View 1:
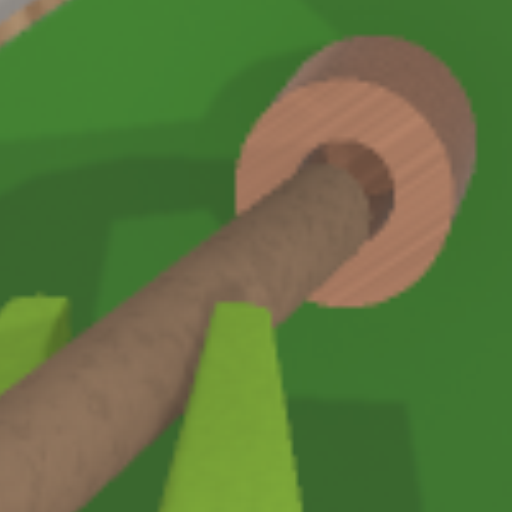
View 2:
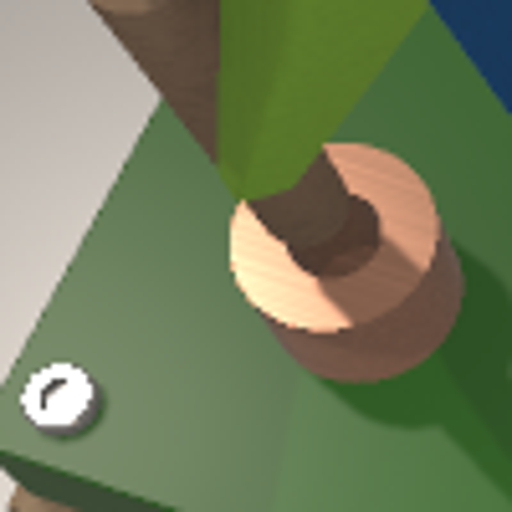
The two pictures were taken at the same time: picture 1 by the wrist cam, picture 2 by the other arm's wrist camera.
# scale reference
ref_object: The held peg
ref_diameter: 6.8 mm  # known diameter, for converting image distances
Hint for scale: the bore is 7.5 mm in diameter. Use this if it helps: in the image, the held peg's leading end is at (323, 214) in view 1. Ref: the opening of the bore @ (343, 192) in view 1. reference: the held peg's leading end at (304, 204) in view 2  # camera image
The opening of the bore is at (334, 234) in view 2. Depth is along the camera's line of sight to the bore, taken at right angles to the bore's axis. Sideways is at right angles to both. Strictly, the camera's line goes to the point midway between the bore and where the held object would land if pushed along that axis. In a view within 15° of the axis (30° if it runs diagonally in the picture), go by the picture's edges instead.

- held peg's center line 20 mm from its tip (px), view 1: (205, 313)
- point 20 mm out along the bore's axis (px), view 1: (280, 299)
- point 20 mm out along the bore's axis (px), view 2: (273, 124)
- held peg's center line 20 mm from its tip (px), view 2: (249, 125)
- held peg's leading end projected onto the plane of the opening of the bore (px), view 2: (324, 240)
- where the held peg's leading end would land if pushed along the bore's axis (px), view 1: (343, 180)
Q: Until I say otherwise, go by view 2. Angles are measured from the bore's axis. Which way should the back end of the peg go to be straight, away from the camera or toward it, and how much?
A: Away from the camera, 9 degrees.
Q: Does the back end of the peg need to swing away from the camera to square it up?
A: Yes
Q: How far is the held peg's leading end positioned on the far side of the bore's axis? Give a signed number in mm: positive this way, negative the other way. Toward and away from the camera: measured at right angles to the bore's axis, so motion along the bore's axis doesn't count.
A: -0.1
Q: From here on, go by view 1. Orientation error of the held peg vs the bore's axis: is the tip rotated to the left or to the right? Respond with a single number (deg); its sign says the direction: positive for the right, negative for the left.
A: 9
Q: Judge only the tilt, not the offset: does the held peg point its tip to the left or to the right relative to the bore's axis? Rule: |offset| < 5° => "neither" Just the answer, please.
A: right
